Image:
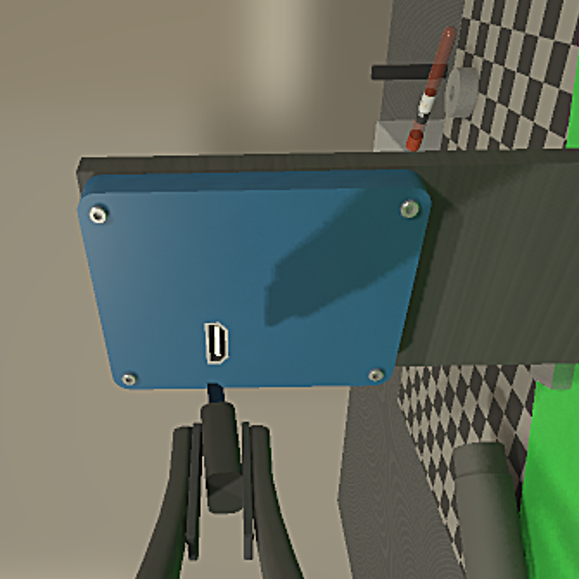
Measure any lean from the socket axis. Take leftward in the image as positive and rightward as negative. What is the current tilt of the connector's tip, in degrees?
5°
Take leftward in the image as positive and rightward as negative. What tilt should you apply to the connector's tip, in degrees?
-5°
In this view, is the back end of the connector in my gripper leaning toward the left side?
No
